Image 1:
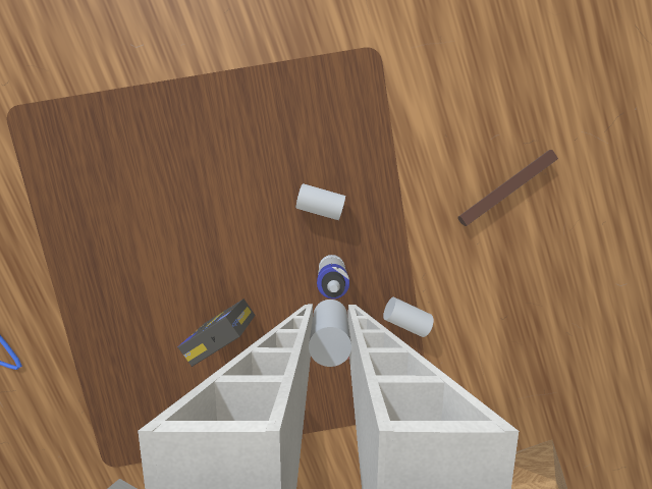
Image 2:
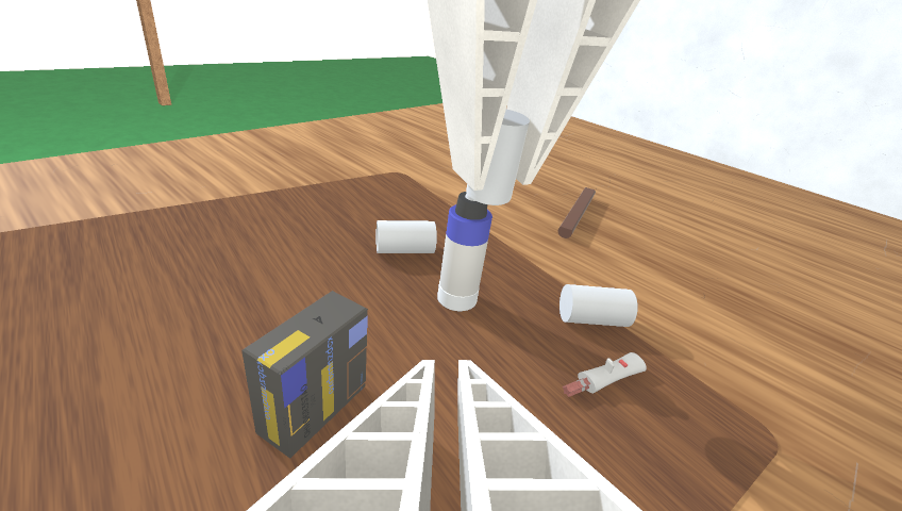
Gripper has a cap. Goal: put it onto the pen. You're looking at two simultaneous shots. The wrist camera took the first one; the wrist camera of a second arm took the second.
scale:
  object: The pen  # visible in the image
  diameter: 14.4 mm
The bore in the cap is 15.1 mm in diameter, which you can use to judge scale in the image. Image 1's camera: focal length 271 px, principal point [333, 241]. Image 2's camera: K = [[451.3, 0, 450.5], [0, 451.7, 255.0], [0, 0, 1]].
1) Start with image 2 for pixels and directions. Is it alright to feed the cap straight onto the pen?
Not yet. Tilt the cap's tail end 3° away from the viewer, pivoting on its leading end. Shift the cap 6.1 mm to the left and 12.6 mm away from the viewer. Then guide it straight on.
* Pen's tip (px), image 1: [333, 288]
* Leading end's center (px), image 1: [330, 315]
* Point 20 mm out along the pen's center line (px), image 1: [335, 300]
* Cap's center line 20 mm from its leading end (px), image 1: [330, 333]
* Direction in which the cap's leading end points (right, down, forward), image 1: [-0.01, -0.16, 0.99]
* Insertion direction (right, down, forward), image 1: [-0.02, -0.10, 0.99]
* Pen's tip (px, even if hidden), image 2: [475, 187]
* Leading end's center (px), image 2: [488, 194]
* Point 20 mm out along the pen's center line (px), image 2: [482, 142]
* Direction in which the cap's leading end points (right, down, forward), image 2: [-0.13, 0.80, 0.58]
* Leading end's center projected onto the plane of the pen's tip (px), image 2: [487, 201]
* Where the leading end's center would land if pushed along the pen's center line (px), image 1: [330, 313]
